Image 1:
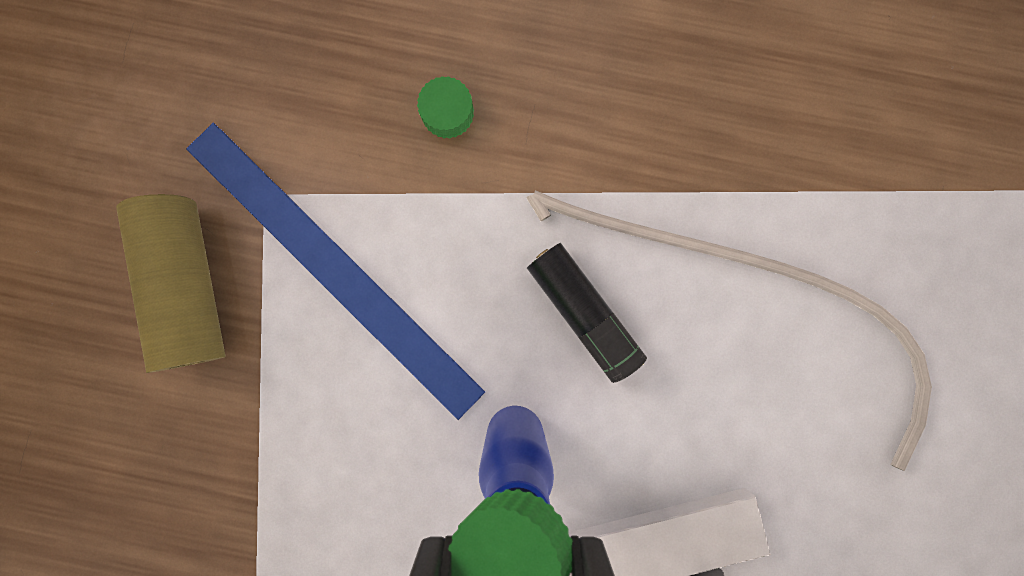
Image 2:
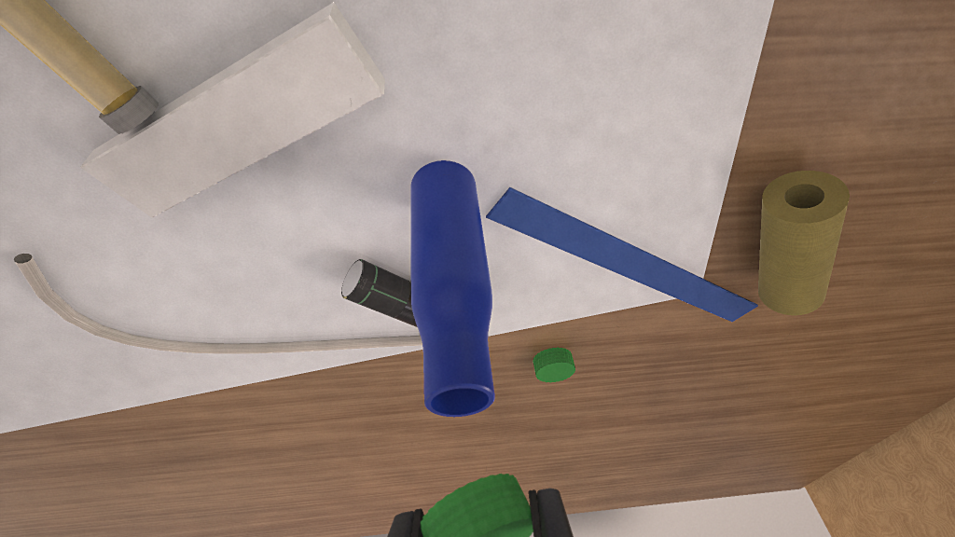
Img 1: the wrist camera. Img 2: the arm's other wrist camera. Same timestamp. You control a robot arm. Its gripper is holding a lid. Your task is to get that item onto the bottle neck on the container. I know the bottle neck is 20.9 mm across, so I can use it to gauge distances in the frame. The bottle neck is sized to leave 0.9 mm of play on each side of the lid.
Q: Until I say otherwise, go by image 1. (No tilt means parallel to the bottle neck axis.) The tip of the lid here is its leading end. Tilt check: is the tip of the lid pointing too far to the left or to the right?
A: right

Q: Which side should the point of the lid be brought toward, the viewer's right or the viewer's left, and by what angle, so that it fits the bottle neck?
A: The viewer's left, 19°

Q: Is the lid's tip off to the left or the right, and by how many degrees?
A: The right, 19°

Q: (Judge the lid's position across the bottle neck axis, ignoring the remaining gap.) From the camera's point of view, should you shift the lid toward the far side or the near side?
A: The far side
